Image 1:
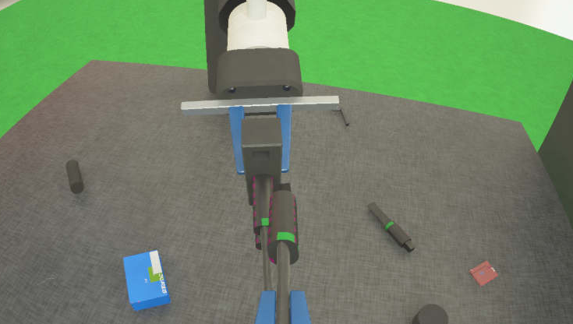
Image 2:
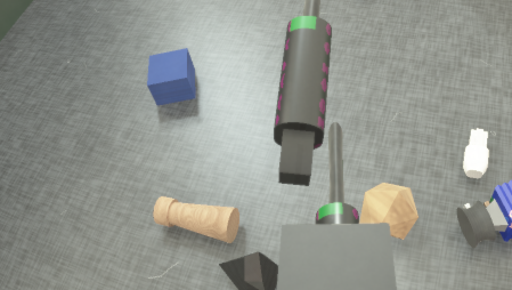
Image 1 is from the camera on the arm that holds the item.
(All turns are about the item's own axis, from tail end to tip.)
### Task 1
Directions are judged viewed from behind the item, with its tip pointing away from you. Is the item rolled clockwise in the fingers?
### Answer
no

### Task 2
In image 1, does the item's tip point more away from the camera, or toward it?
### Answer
away

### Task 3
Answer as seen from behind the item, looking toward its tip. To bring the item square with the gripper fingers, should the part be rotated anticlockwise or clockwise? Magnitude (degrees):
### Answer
clockwise, 7°

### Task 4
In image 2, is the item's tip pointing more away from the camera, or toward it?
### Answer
toward
